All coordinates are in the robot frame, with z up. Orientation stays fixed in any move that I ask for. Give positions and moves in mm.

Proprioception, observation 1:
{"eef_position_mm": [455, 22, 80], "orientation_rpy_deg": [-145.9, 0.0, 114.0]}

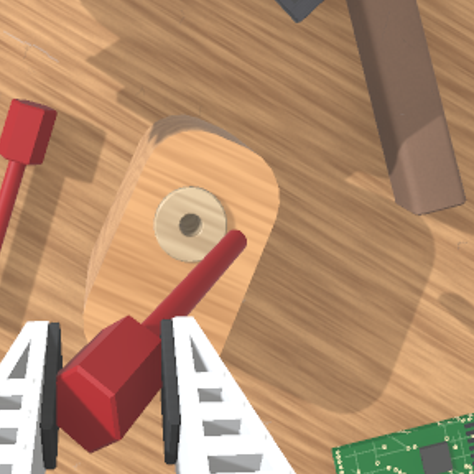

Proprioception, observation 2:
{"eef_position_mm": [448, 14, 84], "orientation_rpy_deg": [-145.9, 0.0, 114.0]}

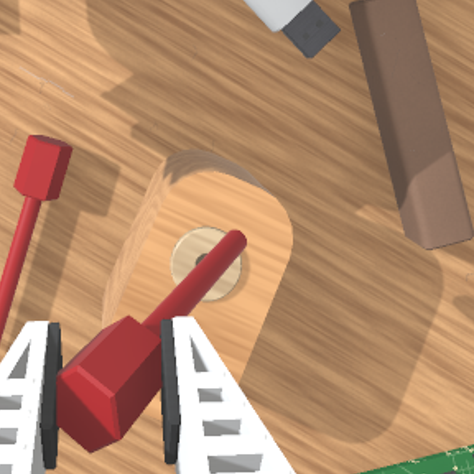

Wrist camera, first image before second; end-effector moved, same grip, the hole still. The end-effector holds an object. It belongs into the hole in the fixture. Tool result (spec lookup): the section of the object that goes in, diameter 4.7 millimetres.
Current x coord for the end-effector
448

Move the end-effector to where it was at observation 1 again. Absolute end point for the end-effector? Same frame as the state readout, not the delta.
[455, 22, 80]

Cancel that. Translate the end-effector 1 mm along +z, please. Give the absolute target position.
[448, 14, 85]
